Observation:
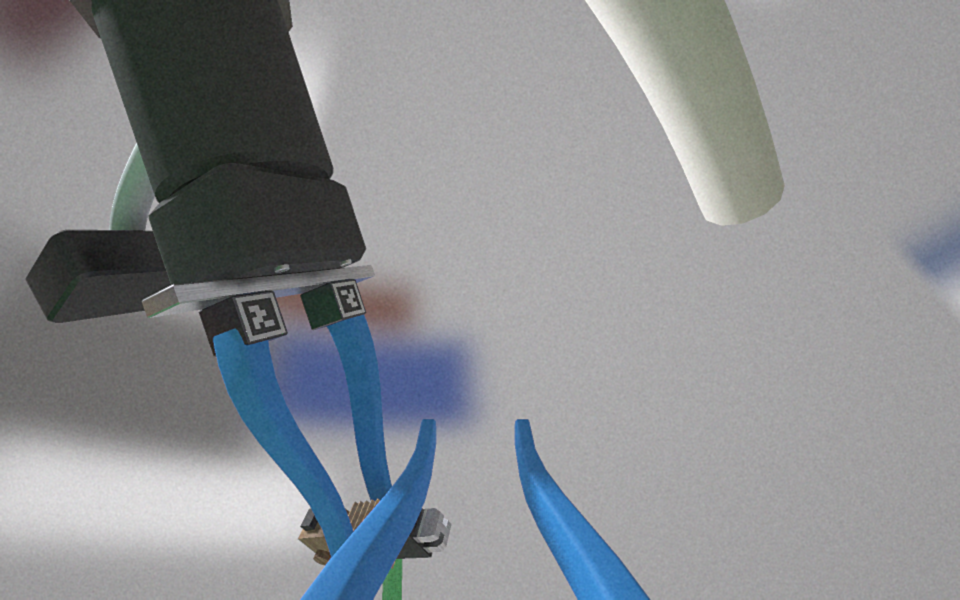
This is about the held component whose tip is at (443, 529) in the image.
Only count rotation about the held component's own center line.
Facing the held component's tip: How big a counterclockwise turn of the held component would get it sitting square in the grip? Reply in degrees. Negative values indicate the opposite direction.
-29
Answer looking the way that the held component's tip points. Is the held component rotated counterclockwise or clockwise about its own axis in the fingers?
Clockwise
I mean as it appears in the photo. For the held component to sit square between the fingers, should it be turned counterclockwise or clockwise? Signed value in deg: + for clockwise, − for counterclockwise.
29
